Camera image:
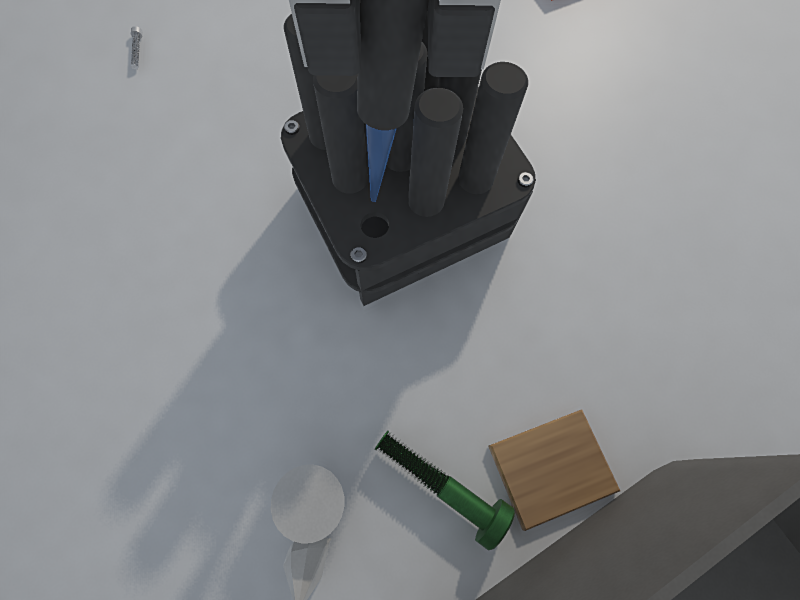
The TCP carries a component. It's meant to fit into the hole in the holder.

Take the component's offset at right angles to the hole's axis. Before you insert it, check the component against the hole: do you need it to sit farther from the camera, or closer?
Closer
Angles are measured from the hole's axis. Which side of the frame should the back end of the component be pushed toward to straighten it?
Left
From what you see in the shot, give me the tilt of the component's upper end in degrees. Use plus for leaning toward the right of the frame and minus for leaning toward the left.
5°
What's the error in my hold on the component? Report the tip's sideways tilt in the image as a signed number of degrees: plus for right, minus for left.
-5°
